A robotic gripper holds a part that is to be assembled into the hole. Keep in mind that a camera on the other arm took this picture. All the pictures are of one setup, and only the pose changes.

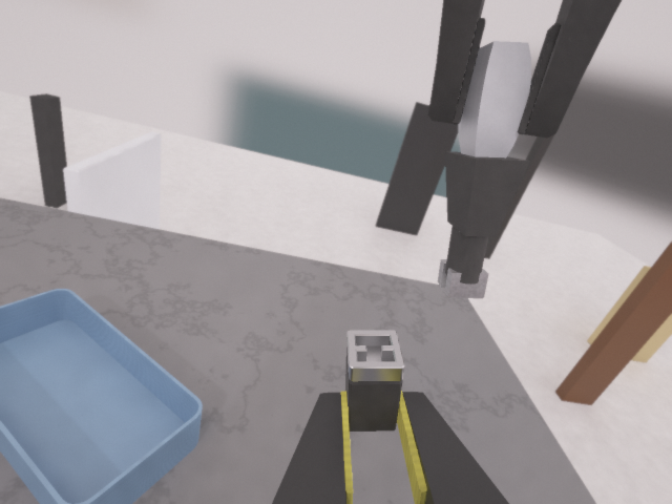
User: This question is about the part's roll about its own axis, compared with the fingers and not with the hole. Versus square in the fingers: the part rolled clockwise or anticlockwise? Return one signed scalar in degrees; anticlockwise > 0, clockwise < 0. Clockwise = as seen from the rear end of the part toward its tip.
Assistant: 21.6

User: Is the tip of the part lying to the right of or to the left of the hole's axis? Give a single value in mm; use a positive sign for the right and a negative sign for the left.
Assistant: 24.5

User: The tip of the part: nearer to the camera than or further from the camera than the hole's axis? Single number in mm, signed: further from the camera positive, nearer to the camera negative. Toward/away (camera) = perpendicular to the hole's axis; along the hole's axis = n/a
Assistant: 7.5
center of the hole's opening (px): [374, 347]

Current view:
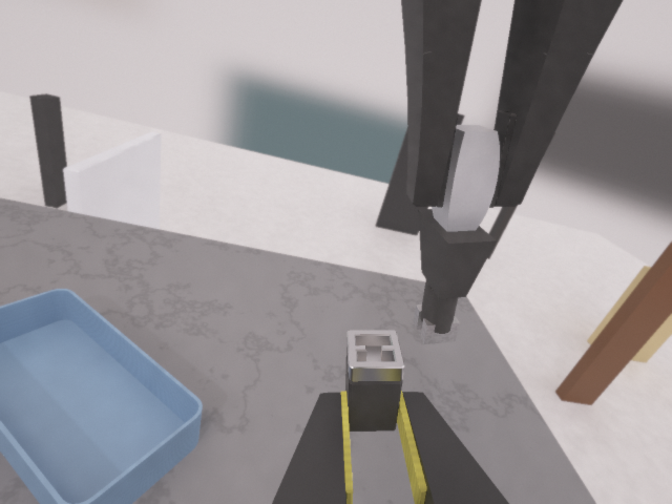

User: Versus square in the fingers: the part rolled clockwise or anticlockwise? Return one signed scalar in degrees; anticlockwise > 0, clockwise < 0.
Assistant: 6.6

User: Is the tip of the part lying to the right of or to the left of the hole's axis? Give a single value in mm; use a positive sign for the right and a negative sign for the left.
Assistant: 19.3

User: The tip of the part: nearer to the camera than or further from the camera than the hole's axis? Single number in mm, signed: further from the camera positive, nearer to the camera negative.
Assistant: 7.3
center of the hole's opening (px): [374, 347]

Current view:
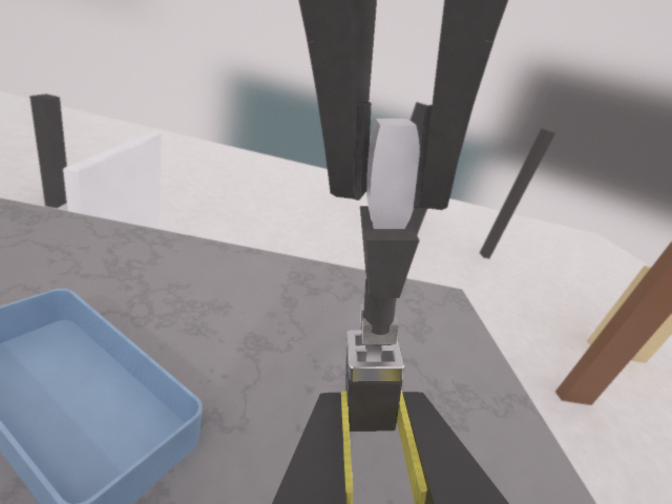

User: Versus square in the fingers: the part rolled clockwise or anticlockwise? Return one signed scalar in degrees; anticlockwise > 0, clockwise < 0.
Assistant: 20.0

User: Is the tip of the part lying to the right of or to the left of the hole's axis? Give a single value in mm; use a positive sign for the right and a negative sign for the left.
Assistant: 0.6

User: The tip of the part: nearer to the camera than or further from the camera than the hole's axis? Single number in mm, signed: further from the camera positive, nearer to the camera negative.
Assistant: -0.4
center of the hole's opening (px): [374, 347]

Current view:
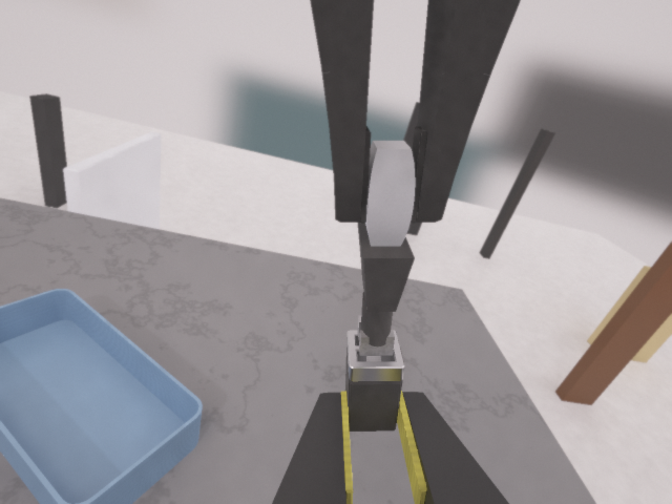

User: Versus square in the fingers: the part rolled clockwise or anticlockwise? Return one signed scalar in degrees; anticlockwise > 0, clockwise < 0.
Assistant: 0.0

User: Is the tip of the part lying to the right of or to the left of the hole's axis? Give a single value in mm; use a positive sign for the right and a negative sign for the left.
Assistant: -0.1

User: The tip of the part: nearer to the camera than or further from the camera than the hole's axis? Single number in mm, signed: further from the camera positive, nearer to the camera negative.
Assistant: 0.1
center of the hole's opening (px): [374, 347]

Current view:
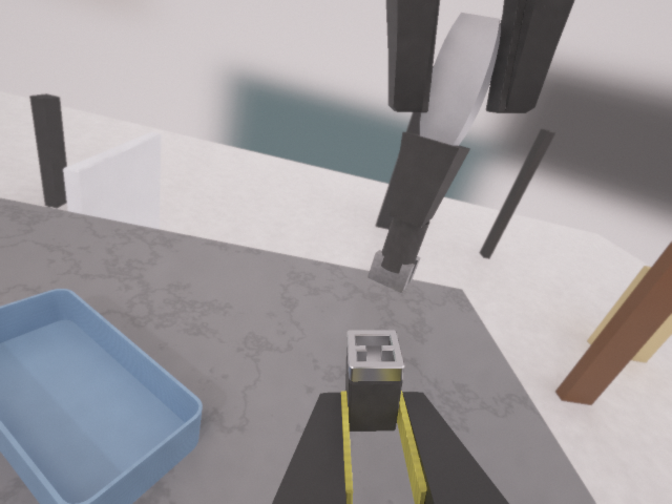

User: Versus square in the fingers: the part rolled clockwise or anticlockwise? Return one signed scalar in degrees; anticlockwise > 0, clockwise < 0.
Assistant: -28.1

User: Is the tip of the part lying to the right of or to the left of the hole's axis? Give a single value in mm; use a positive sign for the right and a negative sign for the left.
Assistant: 3.0

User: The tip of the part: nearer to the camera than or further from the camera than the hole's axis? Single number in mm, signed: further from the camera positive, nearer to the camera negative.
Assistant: -2.2
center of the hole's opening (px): [374, 347]

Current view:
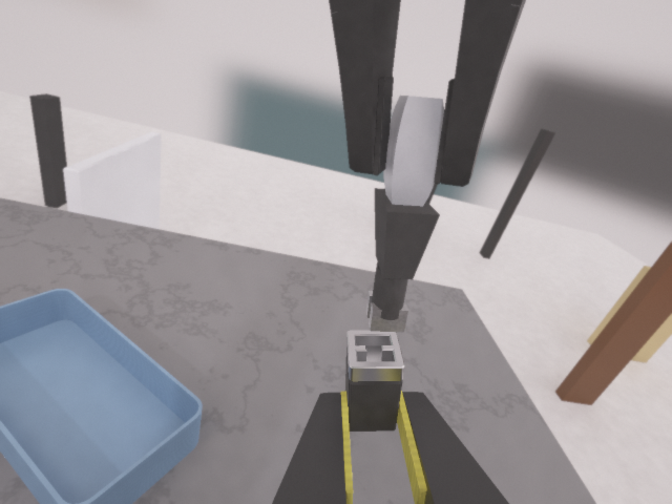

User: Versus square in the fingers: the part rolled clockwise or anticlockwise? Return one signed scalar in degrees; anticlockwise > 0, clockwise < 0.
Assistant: 26.7

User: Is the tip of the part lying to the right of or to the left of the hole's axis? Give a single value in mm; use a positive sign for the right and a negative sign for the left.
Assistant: 2.5

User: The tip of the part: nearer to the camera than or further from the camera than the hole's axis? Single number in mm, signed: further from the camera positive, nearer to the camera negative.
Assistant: -0.8
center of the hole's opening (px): [374, 347]

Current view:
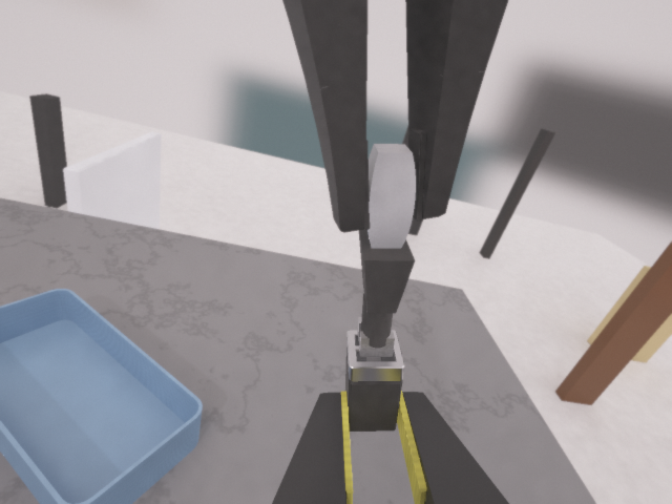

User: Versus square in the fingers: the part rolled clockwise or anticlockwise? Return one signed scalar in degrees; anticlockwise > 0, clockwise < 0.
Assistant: -11.8

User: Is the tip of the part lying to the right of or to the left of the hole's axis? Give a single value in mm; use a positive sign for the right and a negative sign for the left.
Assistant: -0.1

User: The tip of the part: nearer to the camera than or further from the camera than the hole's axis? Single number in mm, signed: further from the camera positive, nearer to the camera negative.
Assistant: 0.5
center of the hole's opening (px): [374, 347]

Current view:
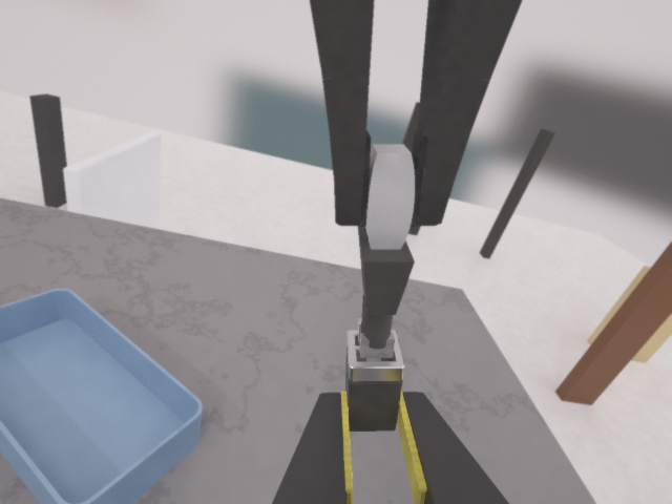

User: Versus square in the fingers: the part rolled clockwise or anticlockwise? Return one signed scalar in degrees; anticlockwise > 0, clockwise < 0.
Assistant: 0.0

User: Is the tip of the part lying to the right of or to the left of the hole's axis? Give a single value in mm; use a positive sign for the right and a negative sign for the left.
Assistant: 0.0

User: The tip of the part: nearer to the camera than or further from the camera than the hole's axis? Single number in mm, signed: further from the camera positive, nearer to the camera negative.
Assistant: 0.0
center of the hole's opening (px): [374, 347]
